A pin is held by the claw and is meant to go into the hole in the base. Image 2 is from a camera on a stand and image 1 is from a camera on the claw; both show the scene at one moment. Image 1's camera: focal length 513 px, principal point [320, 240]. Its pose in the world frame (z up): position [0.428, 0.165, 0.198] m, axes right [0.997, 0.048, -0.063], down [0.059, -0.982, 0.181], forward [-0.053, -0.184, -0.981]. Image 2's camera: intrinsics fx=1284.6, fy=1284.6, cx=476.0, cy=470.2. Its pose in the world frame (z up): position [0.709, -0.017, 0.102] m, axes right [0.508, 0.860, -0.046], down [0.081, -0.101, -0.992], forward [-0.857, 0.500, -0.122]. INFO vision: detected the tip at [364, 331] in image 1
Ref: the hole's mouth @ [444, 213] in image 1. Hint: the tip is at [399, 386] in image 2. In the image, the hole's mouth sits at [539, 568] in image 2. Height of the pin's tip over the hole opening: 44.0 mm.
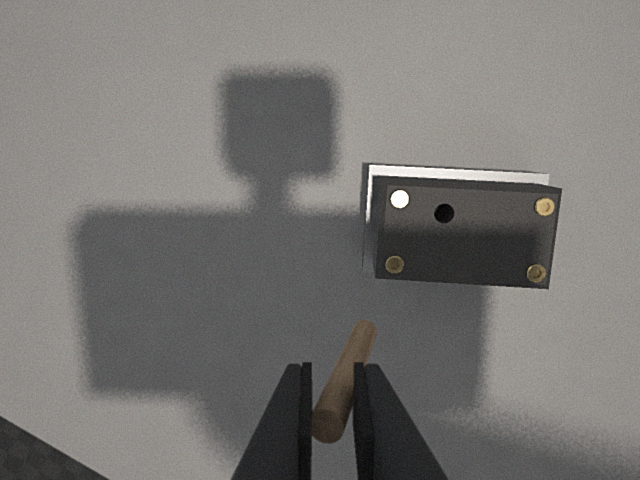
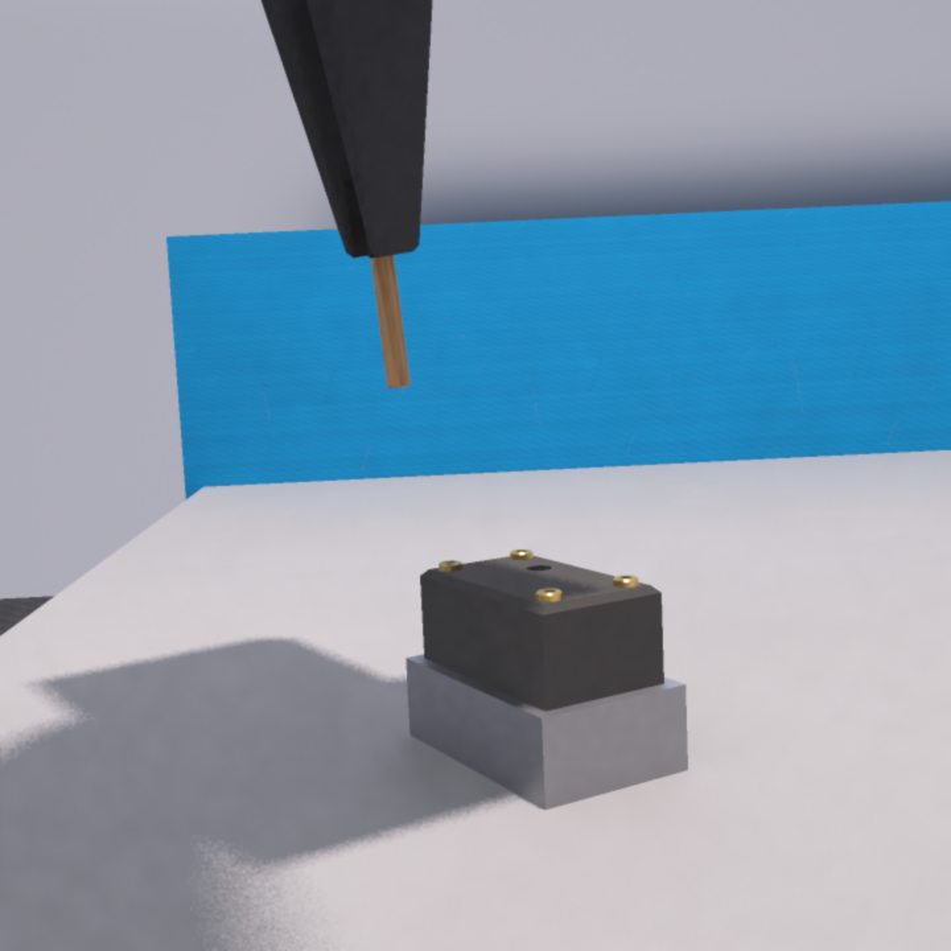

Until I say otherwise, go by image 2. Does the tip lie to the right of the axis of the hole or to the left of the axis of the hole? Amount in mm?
31.4 mm left
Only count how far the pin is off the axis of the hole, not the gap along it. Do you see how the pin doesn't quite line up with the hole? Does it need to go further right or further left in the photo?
It needs to go further right.
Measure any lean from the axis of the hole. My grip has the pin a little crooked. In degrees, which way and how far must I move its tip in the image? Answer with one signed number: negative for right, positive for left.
5°
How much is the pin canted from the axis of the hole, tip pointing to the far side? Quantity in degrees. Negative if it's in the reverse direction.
-8
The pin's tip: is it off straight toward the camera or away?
Toward, by 8°.
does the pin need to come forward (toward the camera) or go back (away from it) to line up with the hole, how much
forward, 9.1 mm
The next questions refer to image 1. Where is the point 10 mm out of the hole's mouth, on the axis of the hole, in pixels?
[450, 218]
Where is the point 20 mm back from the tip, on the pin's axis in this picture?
[350, 367]
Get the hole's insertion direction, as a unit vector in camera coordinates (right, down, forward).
[0.06, -0.18, 0.98]
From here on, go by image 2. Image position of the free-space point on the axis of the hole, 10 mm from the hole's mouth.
[537, 526]
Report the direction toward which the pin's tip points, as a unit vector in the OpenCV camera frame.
[0.13, 0.99, -0.02]
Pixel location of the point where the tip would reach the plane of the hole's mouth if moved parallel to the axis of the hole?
[408, 566]
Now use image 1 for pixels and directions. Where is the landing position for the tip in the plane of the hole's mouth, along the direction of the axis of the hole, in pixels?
[361, 281]
